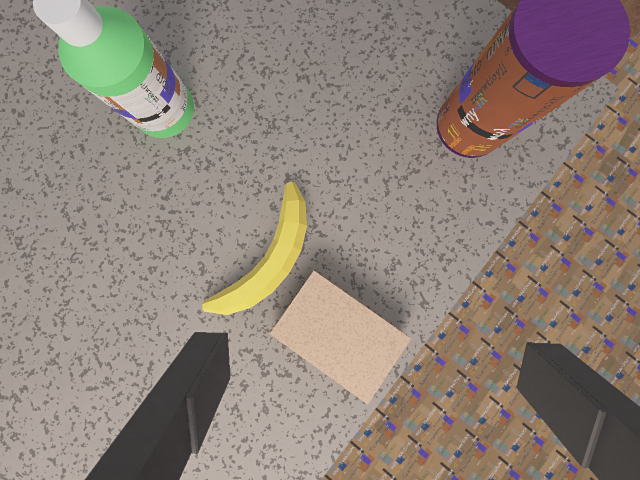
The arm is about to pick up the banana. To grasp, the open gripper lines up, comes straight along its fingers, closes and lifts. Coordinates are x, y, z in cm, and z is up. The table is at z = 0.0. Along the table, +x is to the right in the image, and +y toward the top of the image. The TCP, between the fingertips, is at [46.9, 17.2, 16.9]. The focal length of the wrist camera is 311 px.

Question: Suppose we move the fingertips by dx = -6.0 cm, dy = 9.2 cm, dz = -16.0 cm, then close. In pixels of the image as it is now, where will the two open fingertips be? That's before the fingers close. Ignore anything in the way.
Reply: [218, 202] and [337, 206]

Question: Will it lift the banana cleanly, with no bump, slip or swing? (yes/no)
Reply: yes

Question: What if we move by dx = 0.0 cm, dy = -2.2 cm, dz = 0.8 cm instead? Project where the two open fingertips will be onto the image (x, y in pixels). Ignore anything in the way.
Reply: [220, 427] and [539, 438]

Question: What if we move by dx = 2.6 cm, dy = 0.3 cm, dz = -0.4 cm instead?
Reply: [300, 344] and [582, 353]

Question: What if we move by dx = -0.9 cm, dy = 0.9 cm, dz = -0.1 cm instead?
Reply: [207, 331] and [495, 340]

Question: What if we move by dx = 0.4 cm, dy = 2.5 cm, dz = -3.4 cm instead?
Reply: [259, 283] and [481, 290]

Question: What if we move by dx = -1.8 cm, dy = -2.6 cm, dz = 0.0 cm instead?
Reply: [178, 426] and [474, 437]

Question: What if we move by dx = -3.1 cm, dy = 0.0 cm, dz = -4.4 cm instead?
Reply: [195, 331] and [405, 337]

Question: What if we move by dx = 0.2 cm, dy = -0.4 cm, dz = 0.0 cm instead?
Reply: [233, 365] and [525, 375]
